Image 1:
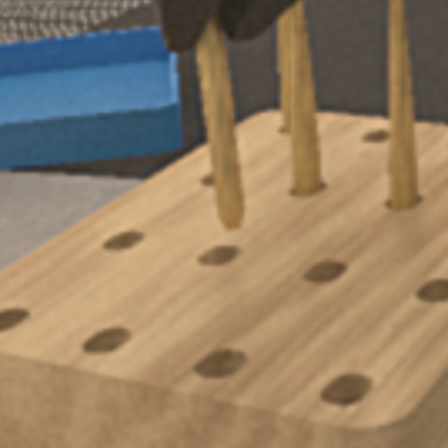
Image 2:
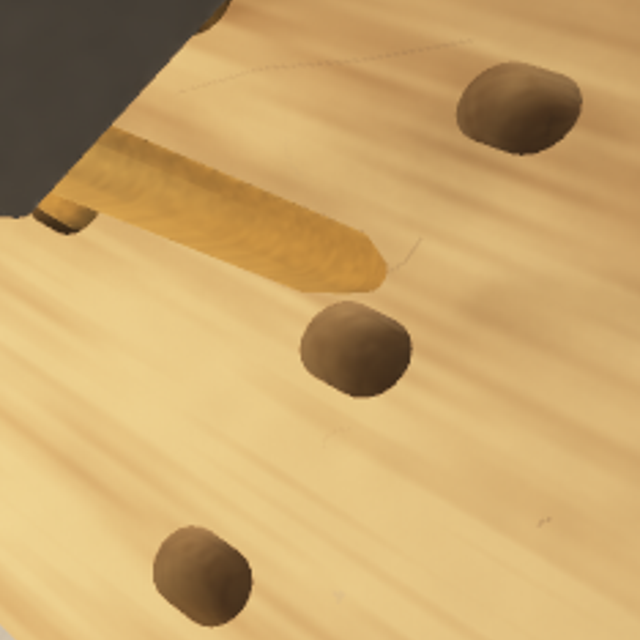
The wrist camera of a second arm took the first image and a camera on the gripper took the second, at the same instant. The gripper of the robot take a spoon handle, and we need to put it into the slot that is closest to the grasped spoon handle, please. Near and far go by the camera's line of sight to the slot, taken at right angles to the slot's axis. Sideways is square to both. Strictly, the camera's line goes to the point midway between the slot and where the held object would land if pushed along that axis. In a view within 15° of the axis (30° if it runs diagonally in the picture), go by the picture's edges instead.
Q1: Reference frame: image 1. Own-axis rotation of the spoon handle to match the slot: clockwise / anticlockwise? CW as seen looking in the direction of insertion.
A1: Clockwise

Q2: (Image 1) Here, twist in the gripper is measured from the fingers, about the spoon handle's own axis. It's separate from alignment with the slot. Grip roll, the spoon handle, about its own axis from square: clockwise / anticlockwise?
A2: Clockwise

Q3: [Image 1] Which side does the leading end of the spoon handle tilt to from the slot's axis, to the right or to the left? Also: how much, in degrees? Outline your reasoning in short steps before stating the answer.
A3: Leading end at (233, 228)
30 mm back along its center line: (216, 95)
If it were straight, that would be at (222, 100)
The difference has a component of 4.8 px to the left
At about 4.6 px/mm, that's 4.8 / 4.6 = 1.0 mm
Its tail end leans asin(1.0 / 30) = 2° that way, so its leading end points to the right
Answer: Right, 2°

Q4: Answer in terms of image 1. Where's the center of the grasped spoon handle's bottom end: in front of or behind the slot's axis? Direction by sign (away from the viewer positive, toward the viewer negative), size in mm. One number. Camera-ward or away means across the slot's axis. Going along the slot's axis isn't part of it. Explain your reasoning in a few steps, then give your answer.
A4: Image 1: leading end at (233, 228), slot at (219, 255)
Image 2: leading end at (362, 275), slot at (354, 348)
Let g be the gap along the axis, d the offset away from image 1's camera, and s the offset to the right in image 1
s ≈ 3.6 mm
In image 1 it looks 5.9 mm out along the axis: 0.92 g + 0.39 d = 5.9
In image 2 it looks -5.9 mm across the axis (down is positive): 0.59 d - 0.81 s = -5.9
Solving: g = 8.6 mm, d = -5.1 mm
Answer: -5.1

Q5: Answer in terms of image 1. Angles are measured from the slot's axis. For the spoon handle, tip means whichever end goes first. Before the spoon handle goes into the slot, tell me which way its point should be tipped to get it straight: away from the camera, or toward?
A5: Away

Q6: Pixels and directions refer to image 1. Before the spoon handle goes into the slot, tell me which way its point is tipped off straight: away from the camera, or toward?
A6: Toward
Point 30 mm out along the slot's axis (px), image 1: (208, 132)
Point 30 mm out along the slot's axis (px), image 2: (174, 230)
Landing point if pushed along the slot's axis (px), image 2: (408, 308)
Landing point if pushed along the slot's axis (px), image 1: (236, 262)

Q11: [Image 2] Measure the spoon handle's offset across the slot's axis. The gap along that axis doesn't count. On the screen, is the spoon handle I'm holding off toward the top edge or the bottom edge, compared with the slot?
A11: top
